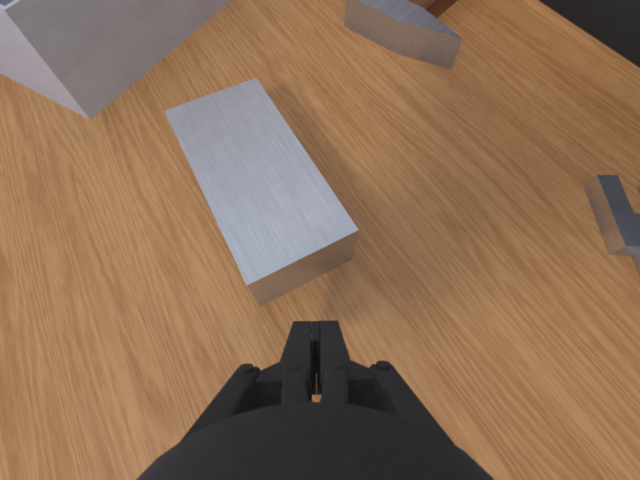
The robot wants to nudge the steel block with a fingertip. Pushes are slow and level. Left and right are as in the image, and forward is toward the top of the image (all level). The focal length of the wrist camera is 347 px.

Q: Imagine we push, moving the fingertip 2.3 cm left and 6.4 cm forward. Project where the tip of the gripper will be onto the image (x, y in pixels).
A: (274, 226)

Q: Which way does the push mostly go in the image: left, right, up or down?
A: up

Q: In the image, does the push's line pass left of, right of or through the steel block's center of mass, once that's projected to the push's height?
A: Through it

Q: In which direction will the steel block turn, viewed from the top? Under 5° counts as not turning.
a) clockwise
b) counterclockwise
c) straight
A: c

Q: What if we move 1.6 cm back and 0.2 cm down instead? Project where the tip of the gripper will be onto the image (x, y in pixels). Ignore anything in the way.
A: (315, 380)

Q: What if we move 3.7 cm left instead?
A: (238, 344)

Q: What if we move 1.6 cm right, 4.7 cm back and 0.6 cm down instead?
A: (353, 459)

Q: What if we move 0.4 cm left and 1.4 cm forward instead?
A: (307, 314)

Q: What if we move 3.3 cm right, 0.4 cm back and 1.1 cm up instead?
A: (389, 348)

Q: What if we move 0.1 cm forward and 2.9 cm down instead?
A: (316, 351)
